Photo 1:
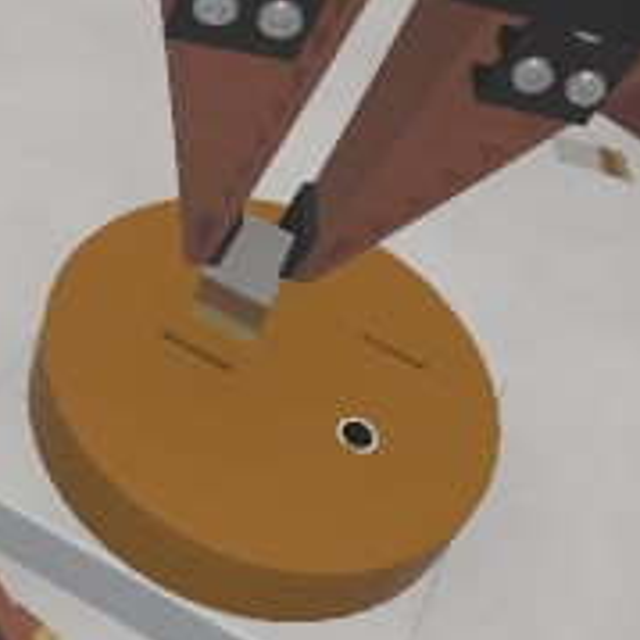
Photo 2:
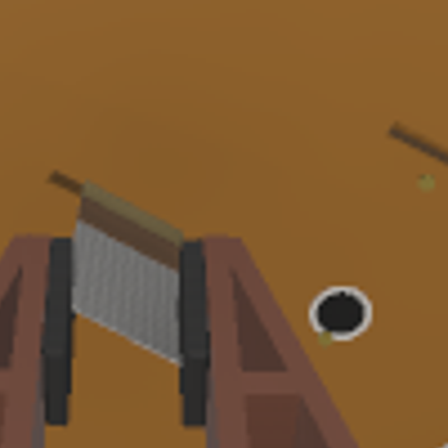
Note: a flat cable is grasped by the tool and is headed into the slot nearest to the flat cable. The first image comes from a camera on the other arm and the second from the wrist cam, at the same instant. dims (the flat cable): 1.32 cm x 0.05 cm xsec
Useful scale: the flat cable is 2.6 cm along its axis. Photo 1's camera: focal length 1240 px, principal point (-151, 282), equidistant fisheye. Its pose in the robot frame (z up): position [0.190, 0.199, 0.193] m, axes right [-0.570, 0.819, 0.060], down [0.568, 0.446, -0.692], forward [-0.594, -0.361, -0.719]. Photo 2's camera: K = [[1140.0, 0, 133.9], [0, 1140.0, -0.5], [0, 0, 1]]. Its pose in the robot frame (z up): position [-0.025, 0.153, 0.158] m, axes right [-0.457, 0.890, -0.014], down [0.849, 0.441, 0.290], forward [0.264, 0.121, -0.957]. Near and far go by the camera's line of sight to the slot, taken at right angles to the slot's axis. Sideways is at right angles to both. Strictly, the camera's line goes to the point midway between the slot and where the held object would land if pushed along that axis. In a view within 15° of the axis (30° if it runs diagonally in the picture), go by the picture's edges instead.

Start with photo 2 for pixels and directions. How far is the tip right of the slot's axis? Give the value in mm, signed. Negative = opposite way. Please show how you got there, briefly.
Tip at (134, 207), slot at (104, 202)
Gap along the axis ≈ 4.4 mm
Pushed straight in, it lands at (134, 190)
Its miss has a component of 30.0 px right
Scale that way ≈ 8.29 px/mm
Offset = 30.0 / 8.29 = 3.6 mm
So: +3.6
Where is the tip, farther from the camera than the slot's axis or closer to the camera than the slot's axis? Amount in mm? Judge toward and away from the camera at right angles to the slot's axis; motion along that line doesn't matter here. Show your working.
Photo 2: tip at (134, 207), slot at (104, 202)
Photo 1: tip at (222, 329), slot at (196, 349)
Let g be the gap along the axis, d the offset away from photo 2's camera, and s the offset to the right in photo 2
s ≈ 3.6 mm
In photo 2 it looks 0.3 mm out along the axis: 0.45 g + 0.89 d - 0.03 s = 0.3
In photo 1 it looks 5.0 mm out along the axis: 0.7 g - 0.68 d + 0.2 s = 5.0
Solving: g = 4.4 mm, d = -1.8 mm
So: 1.8 mm closer
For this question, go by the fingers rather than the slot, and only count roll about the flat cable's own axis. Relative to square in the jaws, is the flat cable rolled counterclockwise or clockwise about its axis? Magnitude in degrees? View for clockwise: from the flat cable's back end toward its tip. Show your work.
Across its tip, its midline runs from (85, 181) to (183, 233)
Square in the fingers, that would run from (78, 206) to (190, 209)
So it's rolled about 29° clockwise
So: 29° clockwise
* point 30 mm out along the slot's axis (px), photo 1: (243, 228)
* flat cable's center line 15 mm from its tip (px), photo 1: (243, 269)
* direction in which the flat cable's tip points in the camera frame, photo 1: [-0.04, 0.70, 0.71]
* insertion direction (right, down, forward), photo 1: [-0.06, 0.69, 0.72]
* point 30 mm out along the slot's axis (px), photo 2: (91, 346)
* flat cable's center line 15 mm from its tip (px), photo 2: (128, 273)
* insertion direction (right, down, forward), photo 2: [0.01, -0.29, 0.96]
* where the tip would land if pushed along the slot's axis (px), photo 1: (215, 345)
